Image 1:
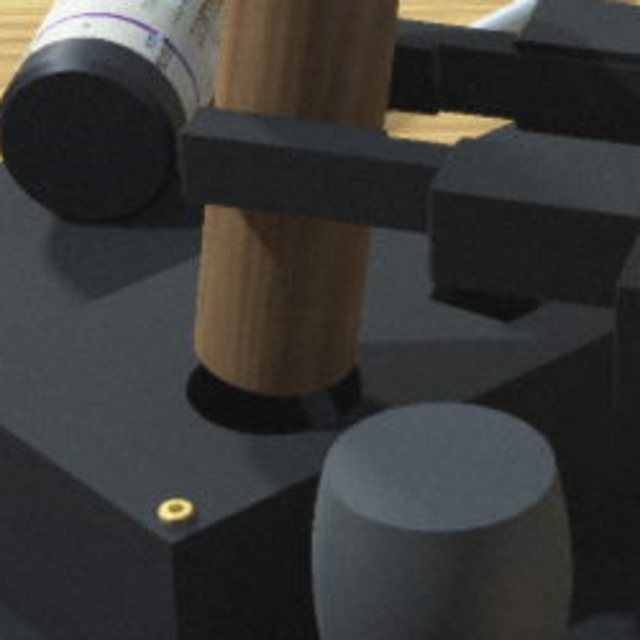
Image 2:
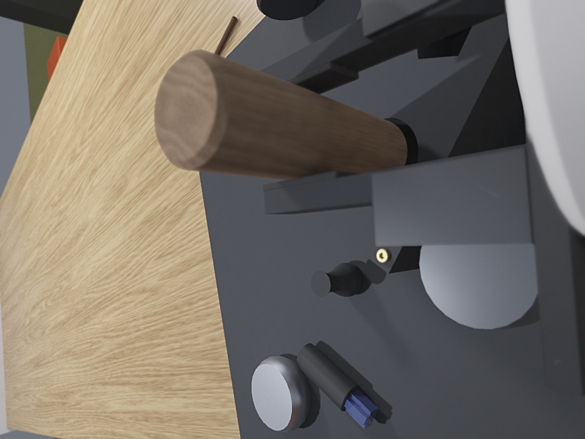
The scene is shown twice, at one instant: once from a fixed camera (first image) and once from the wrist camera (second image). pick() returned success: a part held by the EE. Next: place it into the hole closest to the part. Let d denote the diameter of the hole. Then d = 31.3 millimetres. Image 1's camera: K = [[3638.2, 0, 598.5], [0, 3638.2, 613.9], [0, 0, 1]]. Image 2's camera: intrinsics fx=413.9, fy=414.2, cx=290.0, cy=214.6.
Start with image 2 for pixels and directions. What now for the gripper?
Swing the part's rear end 8° away from the camera, pivoting on its tip. Then guide it straight in.
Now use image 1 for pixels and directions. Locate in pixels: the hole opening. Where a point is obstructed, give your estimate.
(274, 386)
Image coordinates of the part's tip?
(274, 356)
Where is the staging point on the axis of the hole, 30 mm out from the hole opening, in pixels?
(267, 238)
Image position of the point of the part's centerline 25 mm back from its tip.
(287, 236)
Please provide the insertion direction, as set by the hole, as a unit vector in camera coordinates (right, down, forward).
[-0.01, 0.81, 0.59]
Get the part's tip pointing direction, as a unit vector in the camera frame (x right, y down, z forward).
[-0.14, 0.77, 0.62]
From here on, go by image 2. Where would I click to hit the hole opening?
(385, 155)
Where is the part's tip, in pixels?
(376, 154)
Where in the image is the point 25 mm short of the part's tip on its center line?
(344, 147)
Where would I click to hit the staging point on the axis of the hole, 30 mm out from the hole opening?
(338, 147)
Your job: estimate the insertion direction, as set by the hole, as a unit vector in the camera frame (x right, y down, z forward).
[0.74, 0.00, 0.67]
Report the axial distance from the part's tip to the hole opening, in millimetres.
7
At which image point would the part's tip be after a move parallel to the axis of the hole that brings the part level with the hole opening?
(386, 156)
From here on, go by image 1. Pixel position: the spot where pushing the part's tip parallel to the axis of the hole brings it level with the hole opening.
(276, 388)
